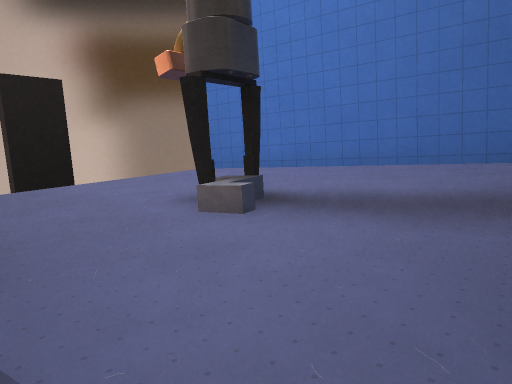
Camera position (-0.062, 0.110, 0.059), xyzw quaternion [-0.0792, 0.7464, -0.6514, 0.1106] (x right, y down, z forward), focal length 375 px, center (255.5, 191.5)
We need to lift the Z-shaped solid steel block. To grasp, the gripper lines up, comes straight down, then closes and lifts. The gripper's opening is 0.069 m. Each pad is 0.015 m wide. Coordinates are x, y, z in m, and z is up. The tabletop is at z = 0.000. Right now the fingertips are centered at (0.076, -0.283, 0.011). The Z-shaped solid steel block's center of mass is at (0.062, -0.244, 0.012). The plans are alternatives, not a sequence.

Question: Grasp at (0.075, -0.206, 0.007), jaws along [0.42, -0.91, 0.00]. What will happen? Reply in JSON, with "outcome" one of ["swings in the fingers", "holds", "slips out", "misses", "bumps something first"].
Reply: {"outcome": "slips out"}

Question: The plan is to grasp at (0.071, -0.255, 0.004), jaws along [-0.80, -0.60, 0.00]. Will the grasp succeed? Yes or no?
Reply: No

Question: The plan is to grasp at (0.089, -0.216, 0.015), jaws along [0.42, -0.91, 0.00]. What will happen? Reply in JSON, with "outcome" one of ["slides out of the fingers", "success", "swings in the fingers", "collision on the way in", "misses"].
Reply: {"outcome": "slides out of the fingers"}

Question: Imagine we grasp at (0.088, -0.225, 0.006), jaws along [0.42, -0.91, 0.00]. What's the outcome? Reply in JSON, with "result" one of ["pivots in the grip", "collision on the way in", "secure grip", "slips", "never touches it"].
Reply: {"result": "slips"}

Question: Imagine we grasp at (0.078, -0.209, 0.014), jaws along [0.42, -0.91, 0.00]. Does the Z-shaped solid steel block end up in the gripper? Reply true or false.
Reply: false

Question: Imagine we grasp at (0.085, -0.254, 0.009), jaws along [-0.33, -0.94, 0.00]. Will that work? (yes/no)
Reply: no
